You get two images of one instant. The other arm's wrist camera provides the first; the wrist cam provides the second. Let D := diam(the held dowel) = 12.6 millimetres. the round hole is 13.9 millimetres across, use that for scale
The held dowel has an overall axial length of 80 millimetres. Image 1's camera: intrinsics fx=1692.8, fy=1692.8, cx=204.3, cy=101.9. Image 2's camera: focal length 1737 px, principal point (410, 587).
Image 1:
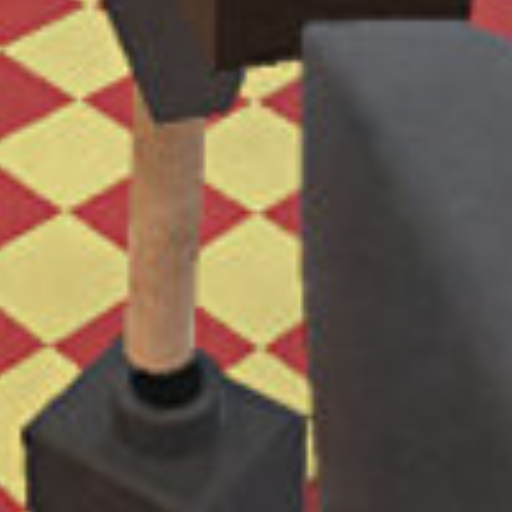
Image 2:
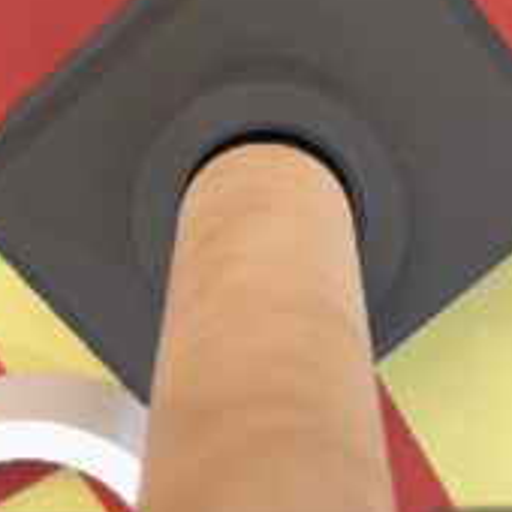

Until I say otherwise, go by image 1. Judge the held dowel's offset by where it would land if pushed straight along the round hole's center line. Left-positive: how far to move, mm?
-1.5 mm
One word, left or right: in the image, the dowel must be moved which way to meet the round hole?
right
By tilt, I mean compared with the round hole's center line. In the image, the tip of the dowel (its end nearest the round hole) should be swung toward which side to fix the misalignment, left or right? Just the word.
right
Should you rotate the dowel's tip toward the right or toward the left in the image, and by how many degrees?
Toward the right, 2°
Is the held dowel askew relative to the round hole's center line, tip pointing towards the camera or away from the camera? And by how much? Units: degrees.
1° towards
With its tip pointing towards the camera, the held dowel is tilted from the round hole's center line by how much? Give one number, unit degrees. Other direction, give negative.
1
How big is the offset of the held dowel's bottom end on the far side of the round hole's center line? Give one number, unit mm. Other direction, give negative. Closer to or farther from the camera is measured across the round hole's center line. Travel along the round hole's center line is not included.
-0.3
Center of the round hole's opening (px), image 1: (167, 380)
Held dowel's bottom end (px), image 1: (159, 347)
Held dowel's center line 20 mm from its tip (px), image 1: (163, 264)
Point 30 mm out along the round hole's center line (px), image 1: (166, 260)
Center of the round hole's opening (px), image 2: (267, 221)
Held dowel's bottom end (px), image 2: (266, 230)
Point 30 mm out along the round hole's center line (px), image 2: (260, 337)
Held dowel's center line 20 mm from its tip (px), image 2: (265, 322)
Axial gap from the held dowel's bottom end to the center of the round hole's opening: 8.9 mm
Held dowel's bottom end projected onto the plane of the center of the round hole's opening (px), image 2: (267, 202)
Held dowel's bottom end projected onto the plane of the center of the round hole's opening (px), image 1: (159, 381)
